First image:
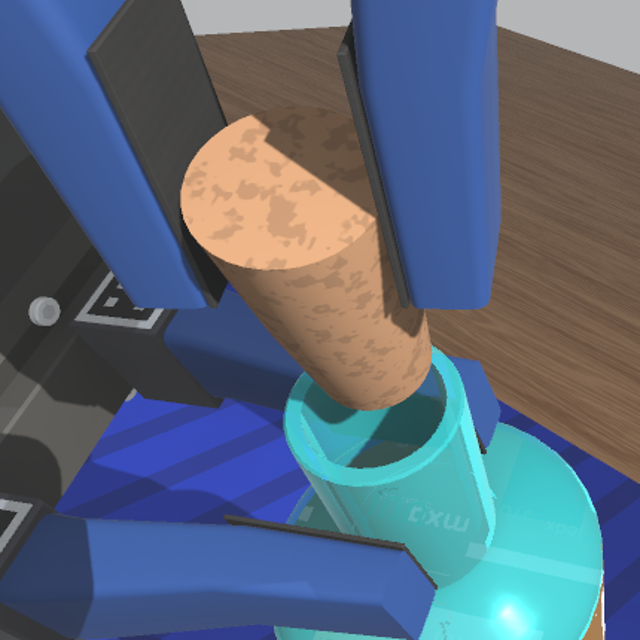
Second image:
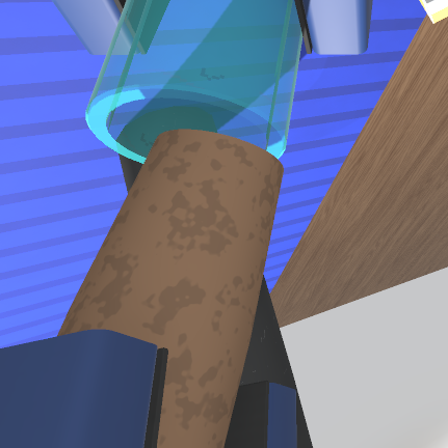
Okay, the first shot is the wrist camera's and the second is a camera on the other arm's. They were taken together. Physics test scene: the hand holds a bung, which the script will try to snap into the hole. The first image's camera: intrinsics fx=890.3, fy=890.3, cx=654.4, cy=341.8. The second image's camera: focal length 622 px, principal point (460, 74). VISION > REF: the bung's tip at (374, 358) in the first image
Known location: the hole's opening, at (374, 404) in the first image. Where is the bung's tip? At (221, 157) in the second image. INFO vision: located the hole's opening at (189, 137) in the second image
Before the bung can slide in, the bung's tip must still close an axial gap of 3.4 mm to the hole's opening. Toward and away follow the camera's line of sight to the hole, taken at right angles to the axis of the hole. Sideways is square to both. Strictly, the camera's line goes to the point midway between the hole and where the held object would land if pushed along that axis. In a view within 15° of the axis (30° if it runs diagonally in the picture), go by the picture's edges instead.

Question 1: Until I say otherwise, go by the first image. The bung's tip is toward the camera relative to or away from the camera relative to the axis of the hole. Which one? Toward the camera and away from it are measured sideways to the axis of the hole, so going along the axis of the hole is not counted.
away

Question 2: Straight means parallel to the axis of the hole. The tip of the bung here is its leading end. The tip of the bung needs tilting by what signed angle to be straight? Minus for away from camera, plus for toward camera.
+8.0°

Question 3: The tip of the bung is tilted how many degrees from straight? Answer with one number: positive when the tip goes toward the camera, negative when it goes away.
-8.0°

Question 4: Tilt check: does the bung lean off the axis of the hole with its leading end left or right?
right

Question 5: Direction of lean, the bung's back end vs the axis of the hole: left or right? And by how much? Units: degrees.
left, 2.6°

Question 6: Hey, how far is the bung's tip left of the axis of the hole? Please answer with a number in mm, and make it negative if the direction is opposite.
-2.2

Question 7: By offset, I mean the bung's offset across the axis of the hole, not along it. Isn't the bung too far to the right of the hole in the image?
Yes

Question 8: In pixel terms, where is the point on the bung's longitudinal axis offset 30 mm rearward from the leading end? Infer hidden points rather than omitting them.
(309, 229)

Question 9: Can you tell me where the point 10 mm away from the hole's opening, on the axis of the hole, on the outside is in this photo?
(356, 362)

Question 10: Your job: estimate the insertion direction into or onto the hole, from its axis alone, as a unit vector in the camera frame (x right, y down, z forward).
[-0.04, 0.57, 0.82]

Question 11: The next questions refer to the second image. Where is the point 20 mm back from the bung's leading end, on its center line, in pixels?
(160, 335)

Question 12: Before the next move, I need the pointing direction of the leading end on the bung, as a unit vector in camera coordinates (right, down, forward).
[0.12, -0.85, 0.51]

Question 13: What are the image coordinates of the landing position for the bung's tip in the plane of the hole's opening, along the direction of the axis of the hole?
(226, 132)

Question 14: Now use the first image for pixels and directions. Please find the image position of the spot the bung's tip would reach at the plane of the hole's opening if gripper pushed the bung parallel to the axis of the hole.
(379, 372)

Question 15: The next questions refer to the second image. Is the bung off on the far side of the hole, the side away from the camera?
No

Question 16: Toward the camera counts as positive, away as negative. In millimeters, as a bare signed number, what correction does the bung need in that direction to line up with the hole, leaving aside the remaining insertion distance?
-3.0
